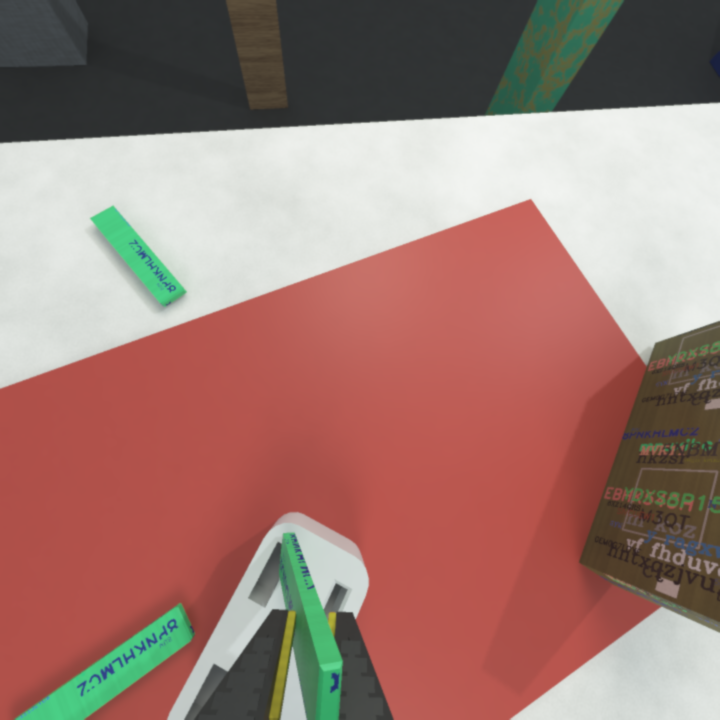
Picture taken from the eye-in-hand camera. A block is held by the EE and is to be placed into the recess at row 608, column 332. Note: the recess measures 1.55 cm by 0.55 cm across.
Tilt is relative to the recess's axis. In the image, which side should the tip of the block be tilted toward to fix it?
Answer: Right
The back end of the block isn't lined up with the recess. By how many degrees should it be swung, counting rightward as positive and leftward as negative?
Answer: -15°
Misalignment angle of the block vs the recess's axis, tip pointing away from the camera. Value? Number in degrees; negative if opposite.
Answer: -7
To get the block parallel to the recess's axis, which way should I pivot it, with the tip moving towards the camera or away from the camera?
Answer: away
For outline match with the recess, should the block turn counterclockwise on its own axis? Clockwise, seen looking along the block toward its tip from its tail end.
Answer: no
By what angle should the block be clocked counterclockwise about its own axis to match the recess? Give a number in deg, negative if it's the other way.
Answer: -25
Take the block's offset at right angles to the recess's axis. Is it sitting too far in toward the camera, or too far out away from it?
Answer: Too far in toward the camera
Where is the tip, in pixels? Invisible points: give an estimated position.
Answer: (286, 551)
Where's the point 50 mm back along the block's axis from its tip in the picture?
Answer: (309, 636)
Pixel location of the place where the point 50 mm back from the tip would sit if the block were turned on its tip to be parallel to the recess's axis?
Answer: (263, 607)
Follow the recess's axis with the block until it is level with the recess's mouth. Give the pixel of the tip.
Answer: (287, 550)
